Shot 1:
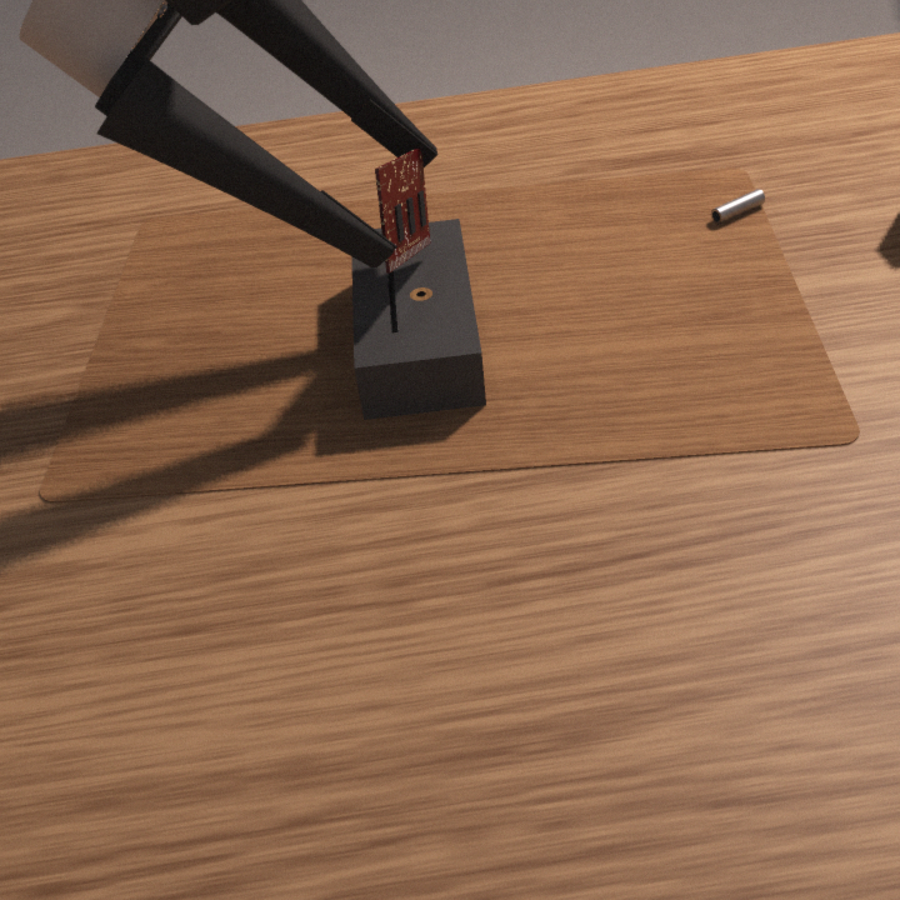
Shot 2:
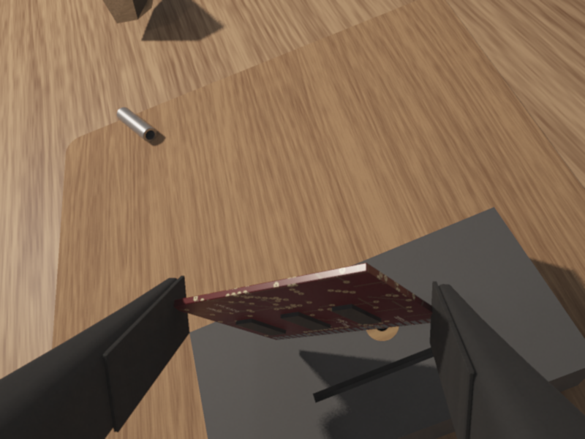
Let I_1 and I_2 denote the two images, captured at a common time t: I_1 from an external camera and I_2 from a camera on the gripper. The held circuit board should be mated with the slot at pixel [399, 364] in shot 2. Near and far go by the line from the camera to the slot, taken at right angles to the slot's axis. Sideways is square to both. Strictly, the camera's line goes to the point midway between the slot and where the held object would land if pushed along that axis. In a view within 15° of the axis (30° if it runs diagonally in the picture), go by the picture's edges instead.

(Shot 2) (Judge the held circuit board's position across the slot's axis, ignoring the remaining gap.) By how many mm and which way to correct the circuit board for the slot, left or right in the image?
7 mm right
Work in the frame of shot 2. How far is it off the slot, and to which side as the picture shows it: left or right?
7 mm to the left
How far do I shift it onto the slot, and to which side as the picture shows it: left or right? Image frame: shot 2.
7 mm to the right
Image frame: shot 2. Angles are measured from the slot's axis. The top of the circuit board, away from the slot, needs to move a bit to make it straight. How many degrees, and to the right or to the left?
19° to the right
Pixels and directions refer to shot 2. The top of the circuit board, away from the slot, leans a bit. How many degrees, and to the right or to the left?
19° to the left
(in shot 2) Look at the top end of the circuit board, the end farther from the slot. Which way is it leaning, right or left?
Left
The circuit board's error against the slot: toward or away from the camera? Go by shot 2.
Away
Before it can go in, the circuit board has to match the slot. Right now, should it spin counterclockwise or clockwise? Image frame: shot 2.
counterclockwise
